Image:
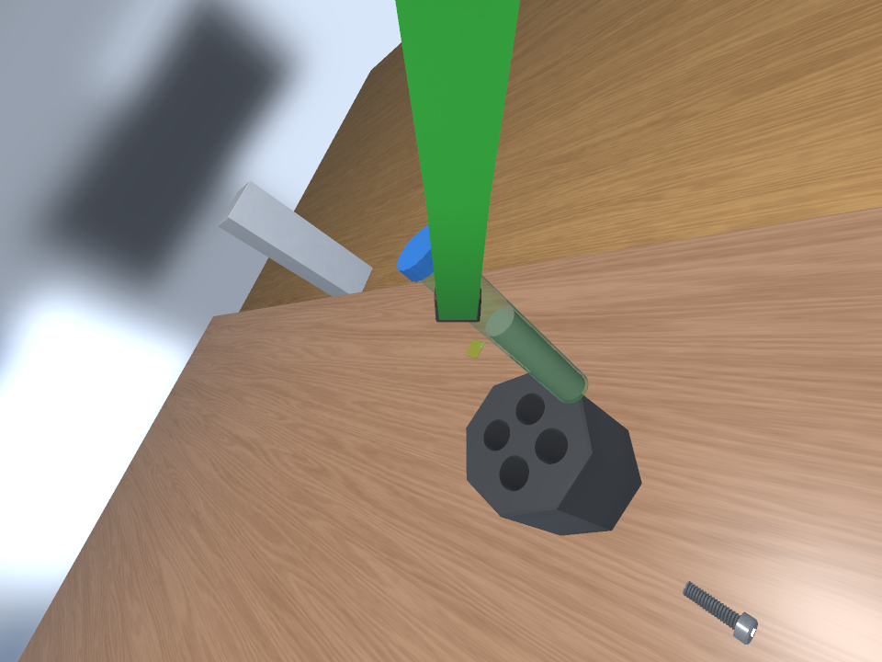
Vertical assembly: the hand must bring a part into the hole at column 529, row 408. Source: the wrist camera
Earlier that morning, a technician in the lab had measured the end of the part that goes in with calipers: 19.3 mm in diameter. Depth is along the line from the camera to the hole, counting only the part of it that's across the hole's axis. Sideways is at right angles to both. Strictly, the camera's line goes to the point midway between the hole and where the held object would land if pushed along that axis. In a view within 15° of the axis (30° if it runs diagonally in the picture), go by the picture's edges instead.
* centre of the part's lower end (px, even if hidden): (572, 388)
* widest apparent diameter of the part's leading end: 32 px
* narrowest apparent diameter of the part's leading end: 25 px
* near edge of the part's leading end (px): (584, 394)
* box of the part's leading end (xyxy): [558, 374, 587, 402]
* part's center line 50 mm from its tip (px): (520, 340)
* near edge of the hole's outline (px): (541, 417)
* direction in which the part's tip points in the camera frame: [0.68, 0.53, 0.50]
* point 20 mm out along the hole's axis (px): (511, 397)
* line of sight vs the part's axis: 41°
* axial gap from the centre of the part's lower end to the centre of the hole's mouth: 10 mm
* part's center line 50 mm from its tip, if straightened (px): (523, 349)
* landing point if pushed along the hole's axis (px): (581, 394)

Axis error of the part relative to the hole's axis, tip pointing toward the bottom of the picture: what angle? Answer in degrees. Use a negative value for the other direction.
4

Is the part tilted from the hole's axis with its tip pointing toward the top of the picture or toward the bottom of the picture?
down

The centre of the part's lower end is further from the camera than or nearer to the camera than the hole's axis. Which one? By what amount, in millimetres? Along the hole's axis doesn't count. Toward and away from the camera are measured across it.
nearer, 23 mm

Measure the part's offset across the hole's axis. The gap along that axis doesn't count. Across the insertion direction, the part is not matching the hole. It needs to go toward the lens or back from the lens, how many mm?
Back from the lens, 23 mm.

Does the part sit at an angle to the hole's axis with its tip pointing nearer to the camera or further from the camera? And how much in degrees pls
nearer, 6°

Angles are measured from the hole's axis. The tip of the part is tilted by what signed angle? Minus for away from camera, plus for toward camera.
+6°
